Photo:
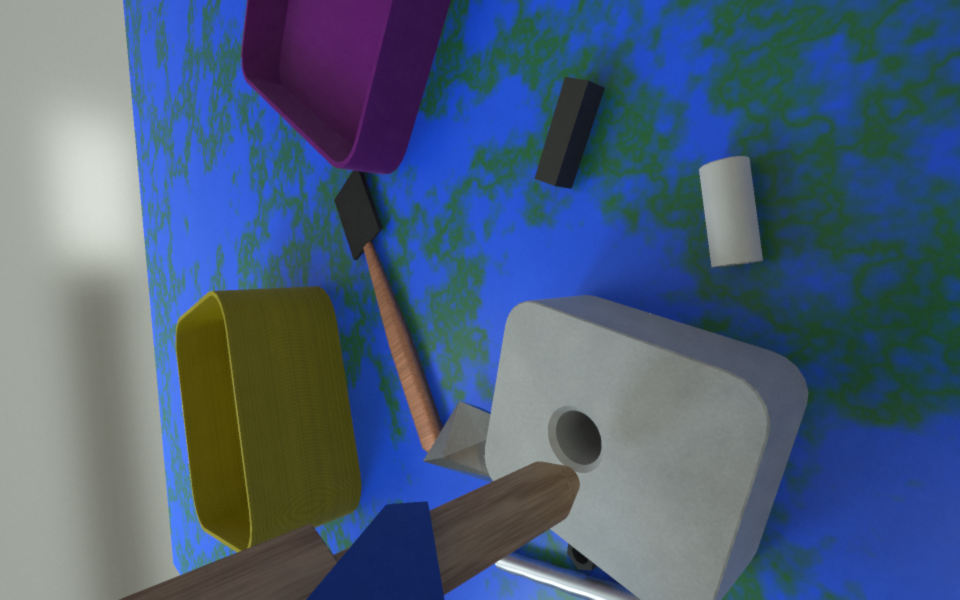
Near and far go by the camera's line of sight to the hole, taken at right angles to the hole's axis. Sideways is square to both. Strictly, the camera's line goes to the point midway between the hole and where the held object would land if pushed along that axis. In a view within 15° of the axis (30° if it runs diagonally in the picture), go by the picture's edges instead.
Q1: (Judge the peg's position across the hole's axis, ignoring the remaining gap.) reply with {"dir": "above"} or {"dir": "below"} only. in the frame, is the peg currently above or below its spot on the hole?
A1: {"dir": "below"}

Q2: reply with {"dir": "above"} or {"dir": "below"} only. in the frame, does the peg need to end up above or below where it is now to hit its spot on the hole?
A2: {"dir": "above"}

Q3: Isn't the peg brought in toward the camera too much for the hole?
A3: Yes

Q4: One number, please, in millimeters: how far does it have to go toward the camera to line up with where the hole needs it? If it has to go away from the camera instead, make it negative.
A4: -1 mm

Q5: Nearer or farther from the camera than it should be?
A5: nearer
